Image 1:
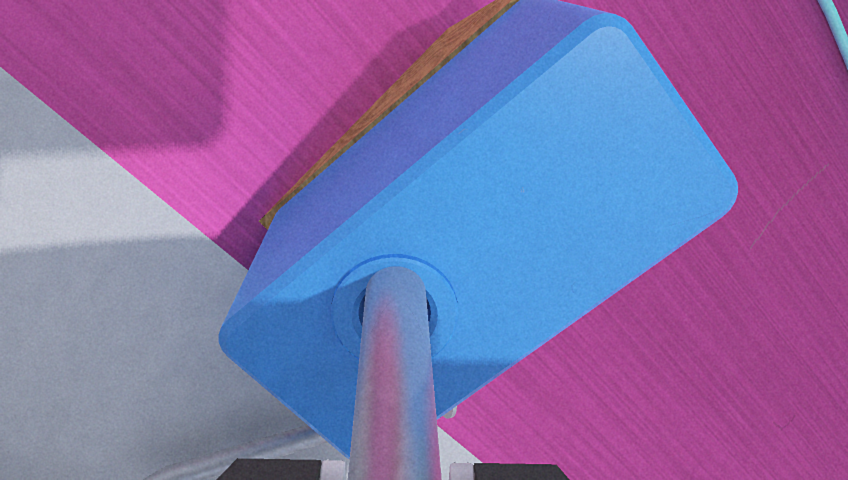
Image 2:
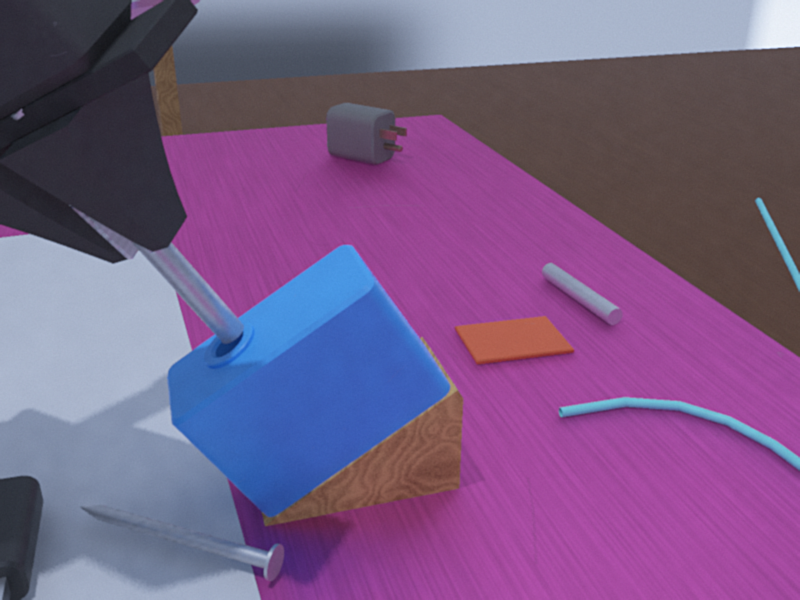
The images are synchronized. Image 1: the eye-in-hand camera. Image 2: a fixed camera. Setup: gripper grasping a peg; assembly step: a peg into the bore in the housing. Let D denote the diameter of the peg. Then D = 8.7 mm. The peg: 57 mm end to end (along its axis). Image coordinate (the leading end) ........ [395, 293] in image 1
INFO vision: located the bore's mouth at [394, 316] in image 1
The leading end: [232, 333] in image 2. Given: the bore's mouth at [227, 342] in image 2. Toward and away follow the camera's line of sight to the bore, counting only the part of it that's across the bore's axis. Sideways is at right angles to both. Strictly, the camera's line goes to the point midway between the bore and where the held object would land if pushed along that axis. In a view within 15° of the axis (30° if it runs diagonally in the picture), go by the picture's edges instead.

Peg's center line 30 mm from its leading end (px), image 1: [395, 431]
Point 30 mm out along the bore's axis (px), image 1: [393, 460]
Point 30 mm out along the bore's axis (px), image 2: [166, 275]
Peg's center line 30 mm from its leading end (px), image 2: [172, 266]
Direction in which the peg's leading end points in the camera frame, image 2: [0.50, 0.70, 0.51]
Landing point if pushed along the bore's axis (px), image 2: [233, 333]
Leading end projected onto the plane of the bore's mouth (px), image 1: [395, 292]
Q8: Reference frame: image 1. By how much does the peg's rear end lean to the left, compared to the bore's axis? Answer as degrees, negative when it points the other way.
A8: 0
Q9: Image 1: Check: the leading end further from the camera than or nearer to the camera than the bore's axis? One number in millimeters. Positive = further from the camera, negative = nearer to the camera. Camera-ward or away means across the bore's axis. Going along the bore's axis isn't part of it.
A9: -3.9
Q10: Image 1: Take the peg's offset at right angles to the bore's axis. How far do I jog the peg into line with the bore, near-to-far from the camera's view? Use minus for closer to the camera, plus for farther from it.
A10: +3.9 mm
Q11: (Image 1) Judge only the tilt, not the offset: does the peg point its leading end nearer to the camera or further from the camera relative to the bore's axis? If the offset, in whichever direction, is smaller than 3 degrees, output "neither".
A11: neither
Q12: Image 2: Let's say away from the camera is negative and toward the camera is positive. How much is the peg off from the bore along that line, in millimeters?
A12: -2.2 mm
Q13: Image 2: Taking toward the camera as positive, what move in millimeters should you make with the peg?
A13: 2.2 mm
